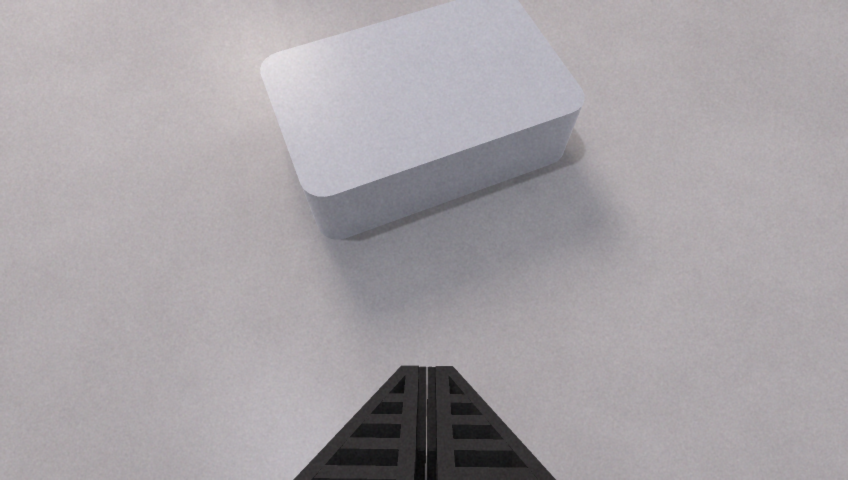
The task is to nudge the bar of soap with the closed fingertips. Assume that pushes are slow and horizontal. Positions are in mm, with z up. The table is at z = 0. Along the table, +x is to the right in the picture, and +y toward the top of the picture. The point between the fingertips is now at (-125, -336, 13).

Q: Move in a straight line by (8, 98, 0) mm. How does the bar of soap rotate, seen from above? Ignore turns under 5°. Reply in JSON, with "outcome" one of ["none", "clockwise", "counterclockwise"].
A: {"outcome": "counterclockwise"}
